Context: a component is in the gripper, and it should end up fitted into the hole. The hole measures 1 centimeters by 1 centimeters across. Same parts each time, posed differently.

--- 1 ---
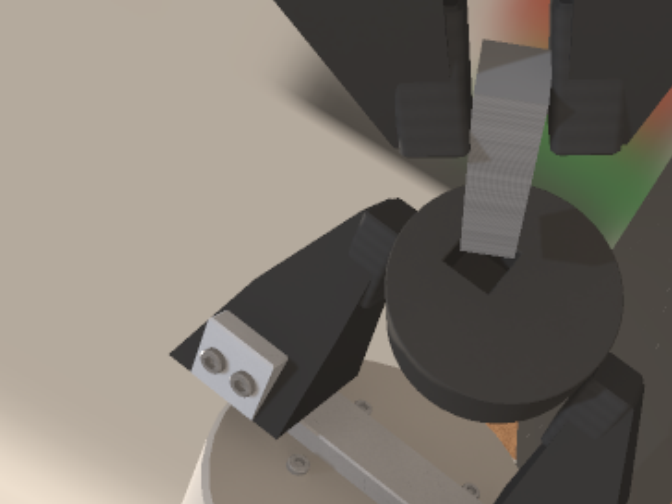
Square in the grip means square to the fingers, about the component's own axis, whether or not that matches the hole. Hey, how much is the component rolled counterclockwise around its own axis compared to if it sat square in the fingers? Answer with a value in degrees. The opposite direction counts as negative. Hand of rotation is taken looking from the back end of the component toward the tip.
-6.6

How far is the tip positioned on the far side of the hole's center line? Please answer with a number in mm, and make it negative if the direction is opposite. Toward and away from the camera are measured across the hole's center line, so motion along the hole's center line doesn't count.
0.3

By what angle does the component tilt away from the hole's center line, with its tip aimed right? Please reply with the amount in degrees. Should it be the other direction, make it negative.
3.7

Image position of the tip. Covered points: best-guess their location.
[490, 231]

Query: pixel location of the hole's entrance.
[482, 256]

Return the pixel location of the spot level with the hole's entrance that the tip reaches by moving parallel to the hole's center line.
[483, 255]

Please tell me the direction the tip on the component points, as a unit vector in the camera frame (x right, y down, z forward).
[-0.10, 0.43, 0.90]

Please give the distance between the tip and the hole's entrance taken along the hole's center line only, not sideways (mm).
9.0 mm

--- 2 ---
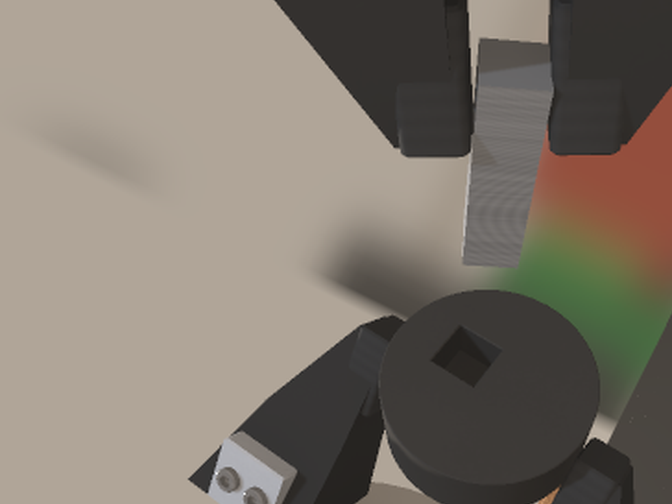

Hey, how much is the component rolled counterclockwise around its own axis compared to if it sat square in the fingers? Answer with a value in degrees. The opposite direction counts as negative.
0.2

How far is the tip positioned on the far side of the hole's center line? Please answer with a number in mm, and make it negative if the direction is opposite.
3.8

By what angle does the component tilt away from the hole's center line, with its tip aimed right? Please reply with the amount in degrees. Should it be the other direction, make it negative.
-2.1

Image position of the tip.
[490, 244]

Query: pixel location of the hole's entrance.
[467, 354]

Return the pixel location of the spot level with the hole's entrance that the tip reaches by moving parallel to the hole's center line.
[482, 339]

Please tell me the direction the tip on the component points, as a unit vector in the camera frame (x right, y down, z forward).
[-0.10, 0.53, 0.84]

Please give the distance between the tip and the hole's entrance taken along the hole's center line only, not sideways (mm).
28.7 mm

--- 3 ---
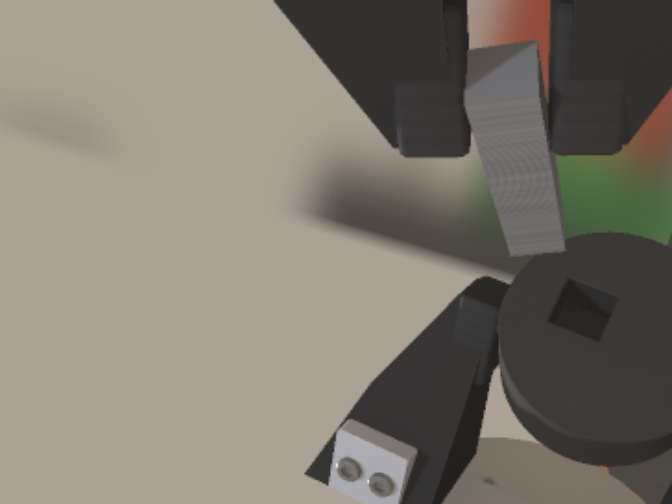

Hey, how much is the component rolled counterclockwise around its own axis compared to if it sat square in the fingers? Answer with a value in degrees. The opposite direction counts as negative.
0.0

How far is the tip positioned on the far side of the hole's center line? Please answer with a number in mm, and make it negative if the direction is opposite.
3.9

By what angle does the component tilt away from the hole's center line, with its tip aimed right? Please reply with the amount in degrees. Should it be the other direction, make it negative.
8.6

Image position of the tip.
[537, 230]

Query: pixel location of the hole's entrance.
[583, 308]

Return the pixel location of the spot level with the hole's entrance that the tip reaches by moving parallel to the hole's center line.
[534, 284]

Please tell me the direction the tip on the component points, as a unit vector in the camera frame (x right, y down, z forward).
[0.18, 0.42, 0.89]

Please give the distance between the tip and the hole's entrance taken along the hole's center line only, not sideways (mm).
17.8 mm

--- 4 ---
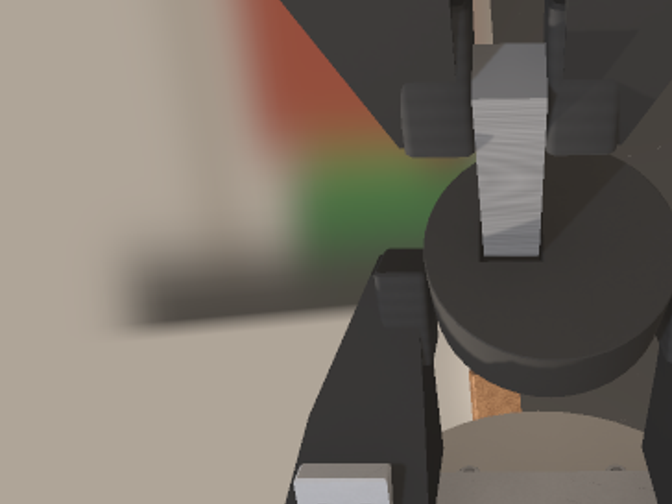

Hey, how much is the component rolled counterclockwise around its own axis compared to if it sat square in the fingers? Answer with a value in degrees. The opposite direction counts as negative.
0.0

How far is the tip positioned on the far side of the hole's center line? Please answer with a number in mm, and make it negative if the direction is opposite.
0.0

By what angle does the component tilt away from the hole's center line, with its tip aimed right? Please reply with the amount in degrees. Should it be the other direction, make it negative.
0.0

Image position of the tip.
[511, 232]

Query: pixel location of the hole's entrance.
[511, 233]

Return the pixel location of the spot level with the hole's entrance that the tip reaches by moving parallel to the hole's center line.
[511, 233]

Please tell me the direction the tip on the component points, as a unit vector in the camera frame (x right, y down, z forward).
[0.02, 0.43, 0.90]

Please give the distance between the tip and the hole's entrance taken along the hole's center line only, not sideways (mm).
0.4 mm

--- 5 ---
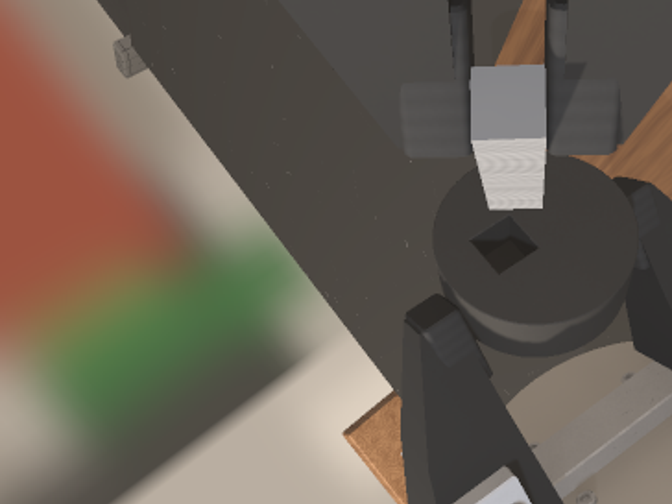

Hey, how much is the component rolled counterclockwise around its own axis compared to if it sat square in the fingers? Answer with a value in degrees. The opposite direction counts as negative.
0.4

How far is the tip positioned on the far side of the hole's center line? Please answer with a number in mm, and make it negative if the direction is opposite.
-4.0

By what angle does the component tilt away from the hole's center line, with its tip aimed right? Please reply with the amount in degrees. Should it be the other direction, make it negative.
1.5

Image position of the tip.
[515, 182]

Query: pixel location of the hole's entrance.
[504, 243]

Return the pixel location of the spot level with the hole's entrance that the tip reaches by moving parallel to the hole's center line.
[516, 259]

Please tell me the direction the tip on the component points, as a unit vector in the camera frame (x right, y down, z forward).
[0.05, 0.06, 1.00]

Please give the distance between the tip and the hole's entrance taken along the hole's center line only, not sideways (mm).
24.9 mm

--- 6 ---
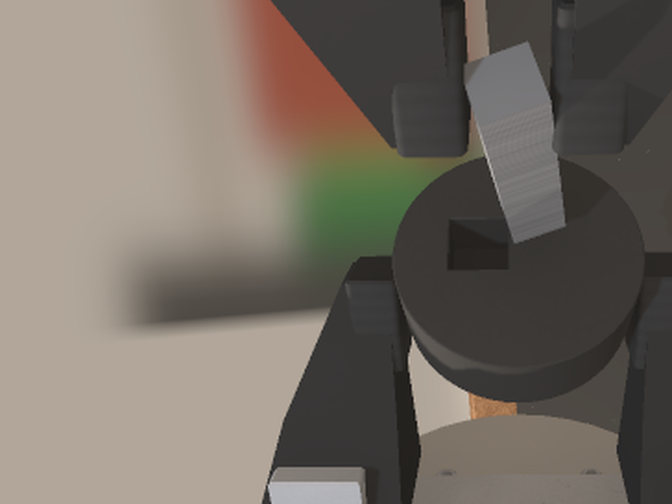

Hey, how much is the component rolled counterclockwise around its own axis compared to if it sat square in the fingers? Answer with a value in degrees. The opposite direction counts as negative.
16.5

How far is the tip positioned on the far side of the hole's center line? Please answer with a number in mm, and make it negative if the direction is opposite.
3.6

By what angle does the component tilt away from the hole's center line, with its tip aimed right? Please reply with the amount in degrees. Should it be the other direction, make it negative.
7.0

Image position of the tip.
[531, 212]

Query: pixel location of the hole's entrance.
[478, 242]

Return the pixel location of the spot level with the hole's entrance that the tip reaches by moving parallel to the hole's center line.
[531, 223]

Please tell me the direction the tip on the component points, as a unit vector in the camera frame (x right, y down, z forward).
[0.14, 0.28, 0.95]

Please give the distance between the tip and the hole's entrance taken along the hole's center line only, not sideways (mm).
3.3 mm

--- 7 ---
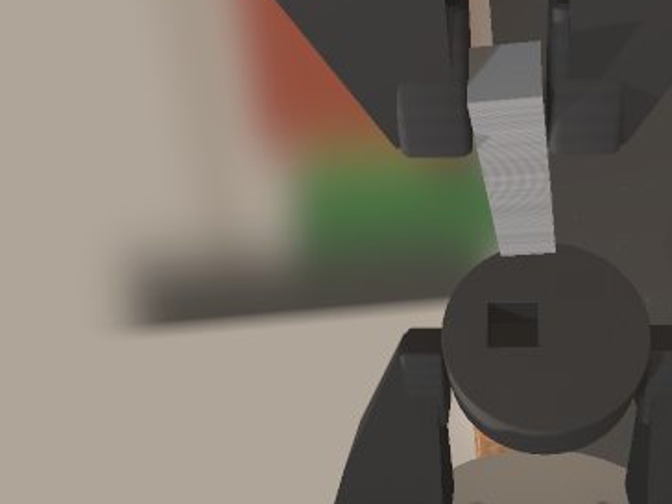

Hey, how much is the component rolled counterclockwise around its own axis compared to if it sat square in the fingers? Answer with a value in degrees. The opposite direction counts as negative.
0.0

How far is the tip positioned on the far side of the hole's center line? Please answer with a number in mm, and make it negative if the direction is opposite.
2.2

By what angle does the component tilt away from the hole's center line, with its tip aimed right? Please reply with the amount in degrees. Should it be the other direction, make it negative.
5.4

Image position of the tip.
[527, 231]

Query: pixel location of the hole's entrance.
[512, 323]

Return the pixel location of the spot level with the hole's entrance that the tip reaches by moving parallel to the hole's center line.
[525, 314]

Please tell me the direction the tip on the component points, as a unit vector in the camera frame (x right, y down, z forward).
[0.12, 0.42, 0.90]

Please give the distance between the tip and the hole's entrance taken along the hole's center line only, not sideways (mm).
30.2 mm

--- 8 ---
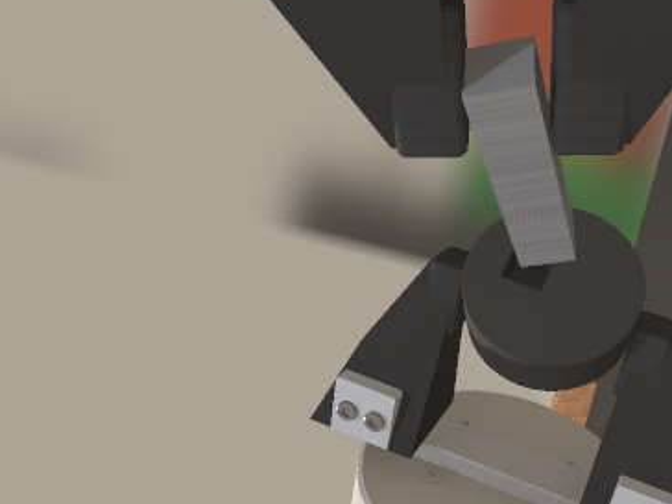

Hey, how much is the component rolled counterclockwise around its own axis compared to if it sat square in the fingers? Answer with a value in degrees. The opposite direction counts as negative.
-0.6

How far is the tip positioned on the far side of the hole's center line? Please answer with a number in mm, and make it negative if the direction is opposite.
-21.3

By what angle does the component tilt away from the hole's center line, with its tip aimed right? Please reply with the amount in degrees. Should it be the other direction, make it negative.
12.3

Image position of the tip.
[547, 241]

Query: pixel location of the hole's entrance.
[528, 265]

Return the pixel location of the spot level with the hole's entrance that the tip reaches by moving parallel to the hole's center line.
[539, 350]

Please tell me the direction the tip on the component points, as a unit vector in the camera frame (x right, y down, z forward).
[0.23, 0.51, 0.83]

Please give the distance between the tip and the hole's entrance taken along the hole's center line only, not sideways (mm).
43.4 mm
